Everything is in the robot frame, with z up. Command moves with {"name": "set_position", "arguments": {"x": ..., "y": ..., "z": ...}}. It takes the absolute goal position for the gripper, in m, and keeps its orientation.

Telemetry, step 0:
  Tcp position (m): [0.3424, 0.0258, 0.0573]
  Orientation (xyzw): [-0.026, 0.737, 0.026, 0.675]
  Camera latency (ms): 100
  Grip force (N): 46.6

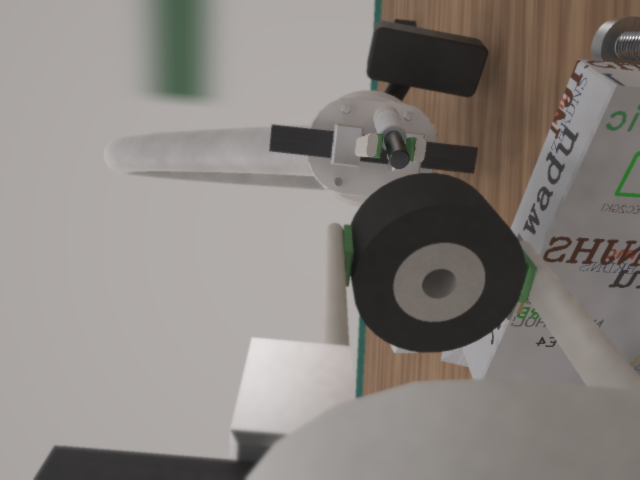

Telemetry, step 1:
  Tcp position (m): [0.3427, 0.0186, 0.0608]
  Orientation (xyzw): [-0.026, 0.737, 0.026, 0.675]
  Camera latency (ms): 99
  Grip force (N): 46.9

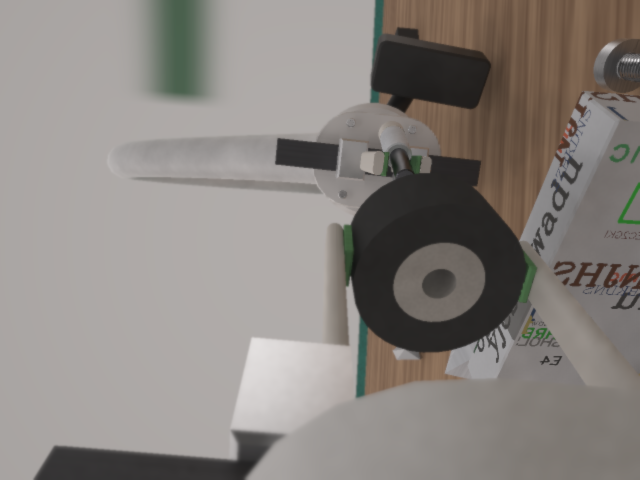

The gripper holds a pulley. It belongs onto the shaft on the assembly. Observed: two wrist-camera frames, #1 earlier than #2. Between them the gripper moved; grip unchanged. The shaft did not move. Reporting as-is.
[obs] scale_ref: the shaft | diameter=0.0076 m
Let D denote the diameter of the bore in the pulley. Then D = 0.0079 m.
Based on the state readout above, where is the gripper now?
[0.3427, 0.0186, 0.0608]
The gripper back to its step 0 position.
{"name": "set_position", "arguments": {"x": 0.3424, "y": 0.0258, "z": 0.0573}}
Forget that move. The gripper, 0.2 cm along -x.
{"name": "set_position", "arguments": {"x": 0.3407, "y": 0.0186, "z": 0.0608}}
